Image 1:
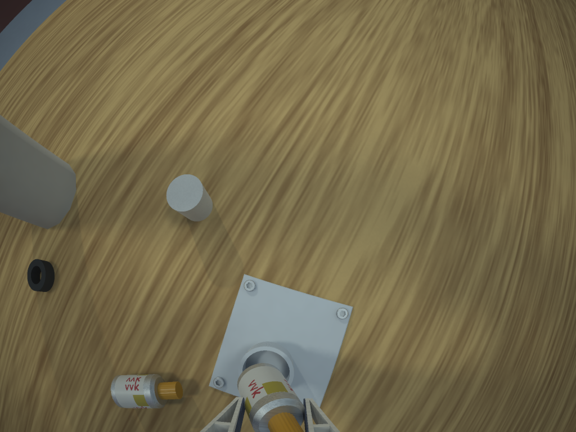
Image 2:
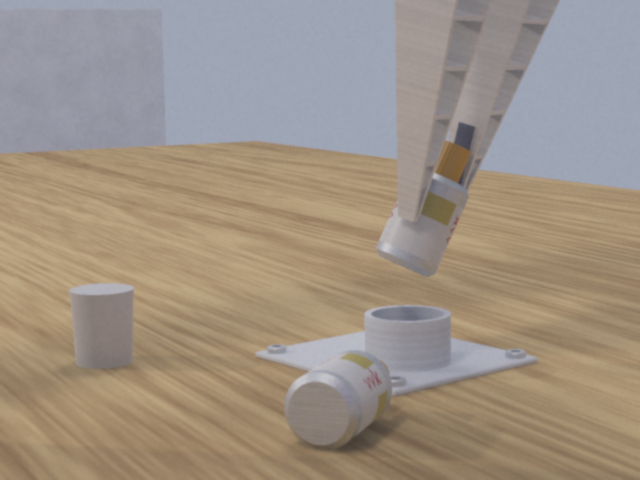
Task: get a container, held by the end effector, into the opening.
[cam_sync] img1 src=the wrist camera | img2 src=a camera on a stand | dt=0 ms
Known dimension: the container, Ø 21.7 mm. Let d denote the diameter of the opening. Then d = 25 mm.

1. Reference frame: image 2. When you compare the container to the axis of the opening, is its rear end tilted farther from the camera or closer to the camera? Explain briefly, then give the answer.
If it were straight, the container would be seen about 81° from end-on
It's seen about 91° from end-on
Its rear end leans 91 - 81 = 10° farther from the camera, so its leading end points closer to the camera
Final answer: Farther
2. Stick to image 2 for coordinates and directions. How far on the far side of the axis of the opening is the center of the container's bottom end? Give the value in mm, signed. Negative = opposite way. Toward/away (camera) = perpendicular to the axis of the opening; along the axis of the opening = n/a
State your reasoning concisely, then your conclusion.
Image 2: leading end at (402, 266), opening at (407, 313)
Image 1: leading end at (259, 380), opening at (265, 372)
Let g be the gap along the axis, d the offset away from image 2's camera, and s the offset to the right in image 2
s ≈ -1.5 mm
In image 2 it looks 15.8 mm out along the axis: 0.98 g + 0.2 d = 15.8
In image 1 it looks 4.5 mm out along the axis: 0.28 g - 0.7 d + 0.66 s = 4.5
Solving: g = 16.4 mm, d = -1.3 mm
Final answer: -1.3
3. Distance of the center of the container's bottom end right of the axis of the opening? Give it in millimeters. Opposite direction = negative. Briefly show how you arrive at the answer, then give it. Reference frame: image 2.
Leading end at (402, 266), opening at (407, 313)
Gap along the axis ≈ 16.4 mm
Pushed straight in, it lands at (403, 314)
Its miss has a component of 4.5 px left
Scale that way ≈ 2.95 px/mm
Offset = 4.5 / 2.95 = 1.5 mm
Final answer: -1.5
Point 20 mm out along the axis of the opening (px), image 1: (262, 383)
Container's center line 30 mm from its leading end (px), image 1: (279, 418)
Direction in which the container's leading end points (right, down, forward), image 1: [-0.34, -0.04, 0.94]
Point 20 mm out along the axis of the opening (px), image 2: (407, 255)
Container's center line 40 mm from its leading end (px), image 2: (451, 158)
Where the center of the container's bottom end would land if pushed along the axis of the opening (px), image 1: (262, 371)
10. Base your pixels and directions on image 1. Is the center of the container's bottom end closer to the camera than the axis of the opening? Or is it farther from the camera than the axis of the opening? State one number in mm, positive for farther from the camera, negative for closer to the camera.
0.0
